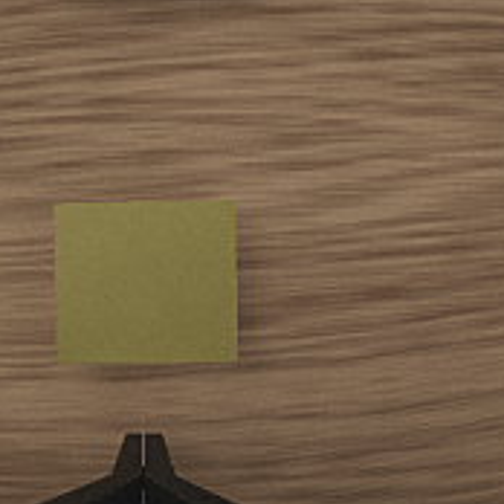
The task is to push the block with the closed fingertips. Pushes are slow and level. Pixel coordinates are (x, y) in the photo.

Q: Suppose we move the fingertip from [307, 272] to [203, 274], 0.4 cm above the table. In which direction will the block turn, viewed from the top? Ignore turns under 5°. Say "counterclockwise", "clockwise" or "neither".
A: neither
